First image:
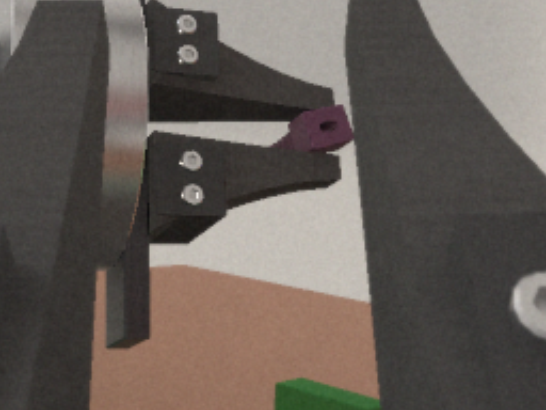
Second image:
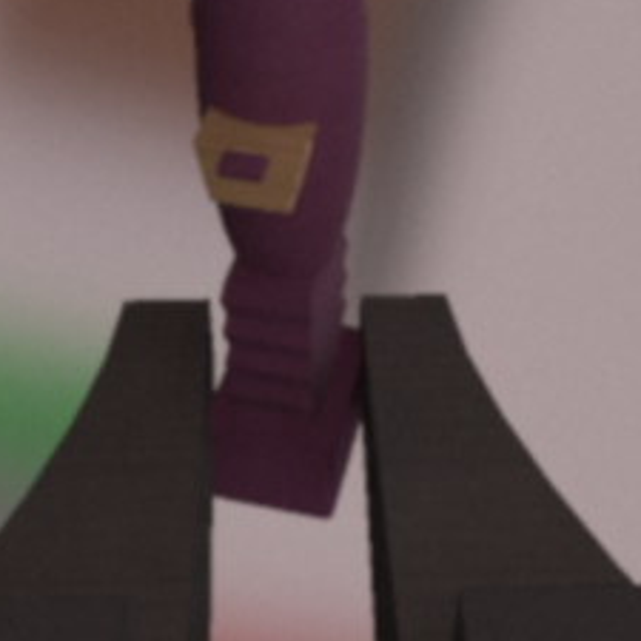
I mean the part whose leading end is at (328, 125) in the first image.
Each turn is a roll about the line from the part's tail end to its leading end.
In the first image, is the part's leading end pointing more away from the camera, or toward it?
toward
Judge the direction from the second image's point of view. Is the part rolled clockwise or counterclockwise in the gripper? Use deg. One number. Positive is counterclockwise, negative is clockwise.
-16
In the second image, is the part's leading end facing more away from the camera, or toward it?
away
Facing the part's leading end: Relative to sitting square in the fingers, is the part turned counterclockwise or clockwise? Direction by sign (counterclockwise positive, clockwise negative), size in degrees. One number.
16
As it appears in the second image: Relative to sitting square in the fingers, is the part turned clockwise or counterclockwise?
clockwise
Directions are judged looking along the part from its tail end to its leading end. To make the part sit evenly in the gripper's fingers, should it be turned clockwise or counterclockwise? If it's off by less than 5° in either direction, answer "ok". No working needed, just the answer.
counterclockwise
